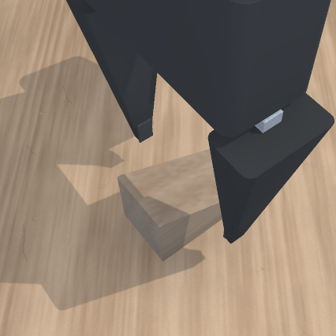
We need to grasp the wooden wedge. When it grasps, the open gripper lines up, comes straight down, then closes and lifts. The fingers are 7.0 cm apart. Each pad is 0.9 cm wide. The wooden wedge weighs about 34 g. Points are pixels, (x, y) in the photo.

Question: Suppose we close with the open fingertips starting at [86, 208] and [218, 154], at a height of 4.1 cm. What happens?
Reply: The fingers miss it, and close on air.
